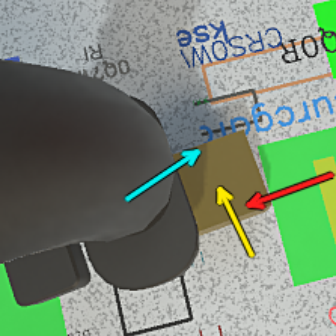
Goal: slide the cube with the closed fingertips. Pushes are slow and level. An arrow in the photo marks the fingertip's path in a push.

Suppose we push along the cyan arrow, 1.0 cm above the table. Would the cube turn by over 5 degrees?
Yes
